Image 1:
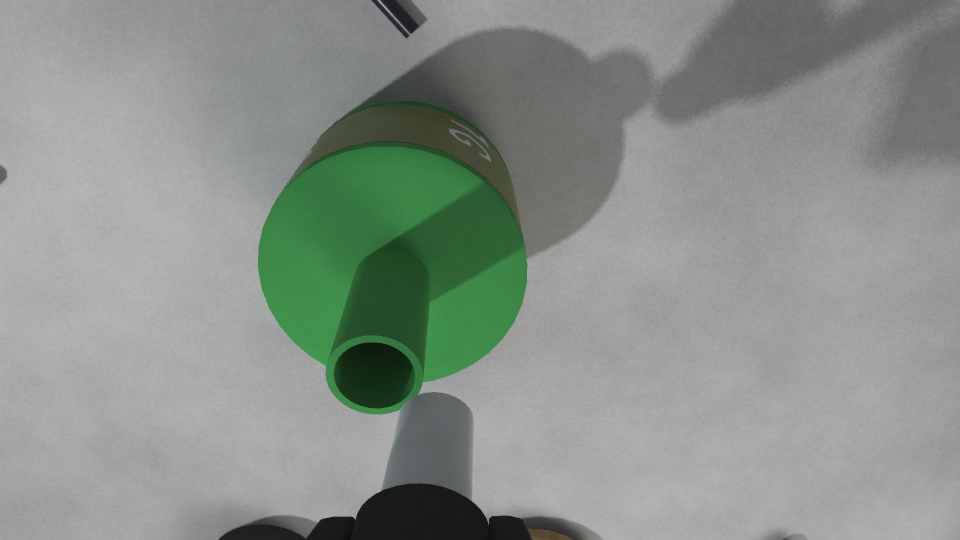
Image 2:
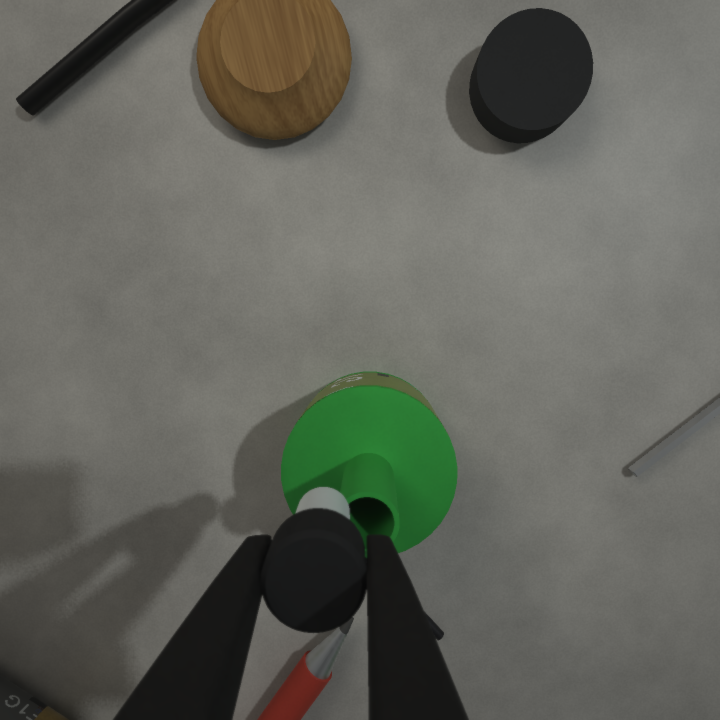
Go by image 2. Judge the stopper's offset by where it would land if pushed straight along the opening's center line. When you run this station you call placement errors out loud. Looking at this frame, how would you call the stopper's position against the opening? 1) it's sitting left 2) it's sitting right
1

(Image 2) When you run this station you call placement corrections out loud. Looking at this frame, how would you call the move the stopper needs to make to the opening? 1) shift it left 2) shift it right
2

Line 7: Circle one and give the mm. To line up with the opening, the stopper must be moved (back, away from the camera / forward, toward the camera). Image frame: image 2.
Back, away from the camera, 4 mm

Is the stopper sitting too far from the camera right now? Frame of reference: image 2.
No

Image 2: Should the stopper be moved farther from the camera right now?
Yes

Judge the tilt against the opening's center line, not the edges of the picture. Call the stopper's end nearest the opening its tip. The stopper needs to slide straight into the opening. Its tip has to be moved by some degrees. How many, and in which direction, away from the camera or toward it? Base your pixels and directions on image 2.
3 degrees, toward the camera.

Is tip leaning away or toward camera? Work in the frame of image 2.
away

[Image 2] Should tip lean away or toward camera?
toward

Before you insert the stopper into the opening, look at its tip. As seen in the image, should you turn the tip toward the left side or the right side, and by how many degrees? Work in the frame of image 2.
The right side, 3 degrees
